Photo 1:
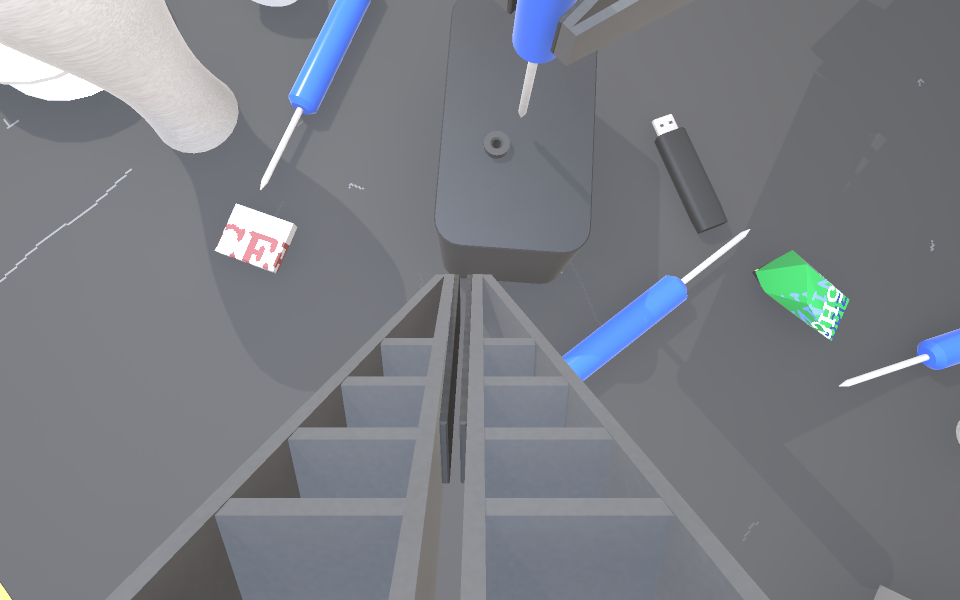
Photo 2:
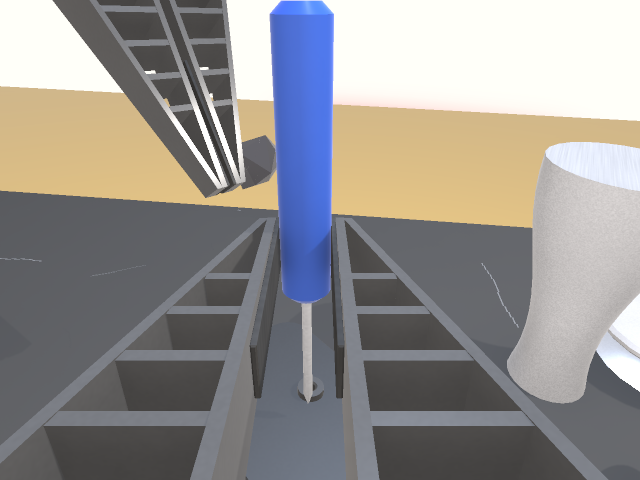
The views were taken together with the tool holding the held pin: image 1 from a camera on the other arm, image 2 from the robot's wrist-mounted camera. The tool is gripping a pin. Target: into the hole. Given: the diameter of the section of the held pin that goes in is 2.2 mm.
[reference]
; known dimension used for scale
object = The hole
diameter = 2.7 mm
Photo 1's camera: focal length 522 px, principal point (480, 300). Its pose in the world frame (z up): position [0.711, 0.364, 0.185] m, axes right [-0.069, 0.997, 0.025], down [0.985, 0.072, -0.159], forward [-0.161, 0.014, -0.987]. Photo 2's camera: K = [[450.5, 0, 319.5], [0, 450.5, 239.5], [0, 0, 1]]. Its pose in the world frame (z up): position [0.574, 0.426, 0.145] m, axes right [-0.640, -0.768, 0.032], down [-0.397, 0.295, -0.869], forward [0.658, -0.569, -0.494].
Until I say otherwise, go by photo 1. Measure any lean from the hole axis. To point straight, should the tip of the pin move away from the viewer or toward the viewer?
toward
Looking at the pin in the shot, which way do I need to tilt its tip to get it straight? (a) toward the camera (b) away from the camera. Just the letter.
a
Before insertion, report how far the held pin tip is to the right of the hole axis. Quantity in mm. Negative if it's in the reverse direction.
+5.5
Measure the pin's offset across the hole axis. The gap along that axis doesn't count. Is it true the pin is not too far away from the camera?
No
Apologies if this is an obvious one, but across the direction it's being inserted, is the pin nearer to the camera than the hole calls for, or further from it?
further
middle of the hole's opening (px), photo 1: (496, 142)
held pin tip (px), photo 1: (521, 117)
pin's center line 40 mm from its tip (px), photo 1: (540, 26)
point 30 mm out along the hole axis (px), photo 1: (504, 82)
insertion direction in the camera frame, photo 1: [-0.02, 0.16, 0.99]
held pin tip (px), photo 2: (308, 402)
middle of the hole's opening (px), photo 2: (310, 386)
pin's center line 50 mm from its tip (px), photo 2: (305, 230)
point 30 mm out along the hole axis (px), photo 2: (313, 300)
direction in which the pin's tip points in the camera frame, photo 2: [0.00, 0.89, 0.46]
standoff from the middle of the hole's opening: 3.6 mm
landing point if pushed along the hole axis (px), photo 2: (307, 412)
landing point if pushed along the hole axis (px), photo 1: (519, 123)
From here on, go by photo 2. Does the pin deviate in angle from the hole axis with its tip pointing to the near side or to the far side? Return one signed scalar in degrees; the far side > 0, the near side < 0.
-2
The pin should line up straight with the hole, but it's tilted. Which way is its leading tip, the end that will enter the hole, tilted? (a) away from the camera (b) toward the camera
b
